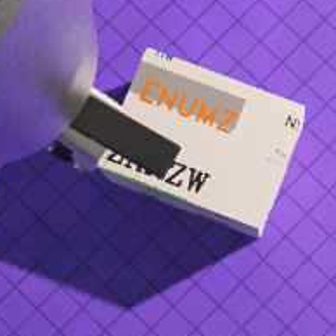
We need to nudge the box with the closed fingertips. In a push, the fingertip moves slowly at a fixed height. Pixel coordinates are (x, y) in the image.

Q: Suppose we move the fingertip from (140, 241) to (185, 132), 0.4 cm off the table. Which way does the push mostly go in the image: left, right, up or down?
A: up

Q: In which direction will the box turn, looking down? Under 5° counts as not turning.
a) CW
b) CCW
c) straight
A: a
